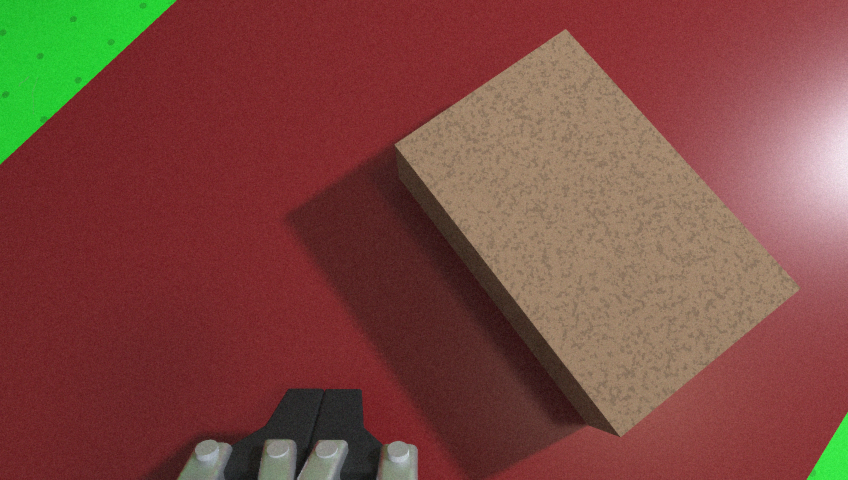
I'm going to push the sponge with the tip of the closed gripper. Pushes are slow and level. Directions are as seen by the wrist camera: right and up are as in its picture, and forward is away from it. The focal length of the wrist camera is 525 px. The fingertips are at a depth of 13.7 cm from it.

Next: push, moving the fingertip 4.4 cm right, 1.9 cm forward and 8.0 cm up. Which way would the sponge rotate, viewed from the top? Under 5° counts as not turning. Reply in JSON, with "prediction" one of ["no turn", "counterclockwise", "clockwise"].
{"prediction": "clockwise"}

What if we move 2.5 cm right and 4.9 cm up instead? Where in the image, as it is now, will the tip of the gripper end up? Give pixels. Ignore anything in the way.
[421, 224]
